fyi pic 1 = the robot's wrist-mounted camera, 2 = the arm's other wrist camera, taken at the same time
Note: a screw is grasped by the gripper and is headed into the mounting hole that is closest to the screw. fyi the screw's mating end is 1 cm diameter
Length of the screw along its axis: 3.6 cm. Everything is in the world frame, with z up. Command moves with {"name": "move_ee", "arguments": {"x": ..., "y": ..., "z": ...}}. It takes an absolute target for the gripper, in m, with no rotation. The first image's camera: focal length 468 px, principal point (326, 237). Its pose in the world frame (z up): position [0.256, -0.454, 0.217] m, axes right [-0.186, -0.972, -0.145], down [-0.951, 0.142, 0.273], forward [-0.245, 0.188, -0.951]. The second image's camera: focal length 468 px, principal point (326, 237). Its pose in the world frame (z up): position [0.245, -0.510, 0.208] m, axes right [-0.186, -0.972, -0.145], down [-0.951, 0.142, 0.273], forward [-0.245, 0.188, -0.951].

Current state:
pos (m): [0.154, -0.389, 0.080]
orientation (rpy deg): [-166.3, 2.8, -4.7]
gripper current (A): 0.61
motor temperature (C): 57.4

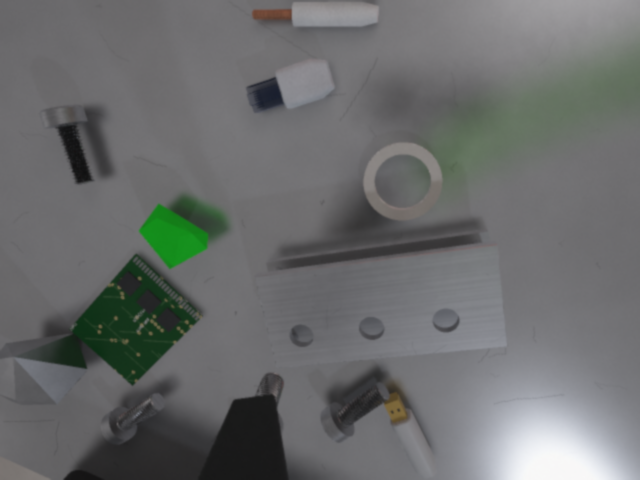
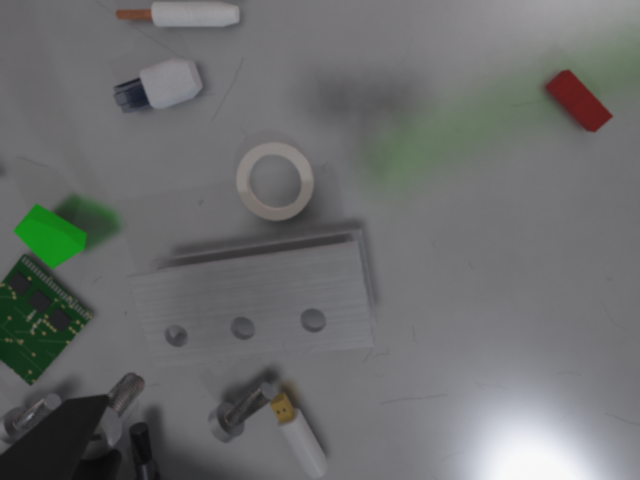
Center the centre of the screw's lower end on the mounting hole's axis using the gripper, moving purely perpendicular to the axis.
{"name": "move_ee", "arguments": {"x": 0.161, "y": -0.398, "z": 0.080}}
